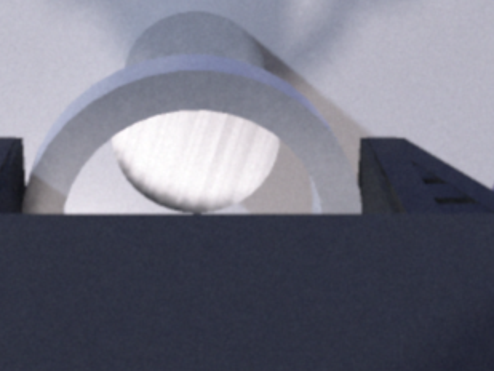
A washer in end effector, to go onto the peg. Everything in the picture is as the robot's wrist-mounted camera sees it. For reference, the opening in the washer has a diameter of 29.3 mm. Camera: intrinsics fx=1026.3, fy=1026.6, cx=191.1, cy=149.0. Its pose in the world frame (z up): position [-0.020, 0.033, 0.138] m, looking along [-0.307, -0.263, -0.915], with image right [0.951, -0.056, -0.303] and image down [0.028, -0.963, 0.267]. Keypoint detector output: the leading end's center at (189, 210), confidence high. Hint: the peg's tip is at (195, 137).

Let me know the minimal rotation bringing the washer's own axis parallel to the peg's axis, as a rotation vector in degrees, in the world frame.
[1, -4, -1]
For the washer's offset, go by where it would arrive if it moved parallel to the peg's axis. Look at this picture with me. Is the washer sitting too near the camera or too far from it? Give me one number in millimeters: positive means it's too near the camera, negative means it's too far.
-5.3 mm
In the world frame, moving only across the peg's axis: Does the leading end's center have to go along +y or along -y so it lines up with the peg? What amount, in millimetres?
5.2 mm +y
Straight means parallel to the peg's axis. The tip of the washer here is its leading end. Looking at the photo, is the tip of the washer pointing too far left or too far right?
It's pointing too far left.
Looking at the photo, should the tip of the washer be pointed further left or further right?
It should be pointed further right.
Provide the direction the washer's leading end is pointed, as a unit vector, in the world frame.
[-0.36, 0.10, -0.93]
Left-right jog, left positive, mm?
-0.8 mm
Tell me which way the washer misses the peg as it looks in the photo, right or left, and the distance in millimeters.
Left, 0.8 millimeters
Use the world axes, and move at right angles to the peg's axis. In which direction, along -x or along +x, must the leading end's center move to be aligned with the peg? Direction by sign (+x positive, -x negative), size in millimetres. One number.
1.2
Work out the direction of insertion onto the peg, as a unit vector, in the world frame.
[-0.30, 0.12, -0.95]
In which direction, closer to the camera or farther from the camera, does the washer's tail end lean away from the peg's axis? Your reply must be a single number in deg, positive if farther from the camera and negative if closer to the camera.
-1.2
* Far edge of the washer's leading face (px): (190, 351)
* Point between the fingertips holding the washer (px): (191, 196)
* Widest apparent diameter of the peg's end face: 167 px
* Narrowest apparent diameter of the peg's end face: 155 px
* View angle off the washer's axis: 24.4°
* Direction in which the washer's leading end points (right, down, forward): [-0.06, -0.35, 0.93]
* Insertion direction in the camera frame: [0.00, -0.37, 0.93]
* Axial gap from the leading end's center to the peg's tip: 10.3 mm
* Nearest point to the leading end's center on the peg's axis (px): (196, 169)
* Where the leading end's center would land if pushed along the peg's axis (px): (189, 176)
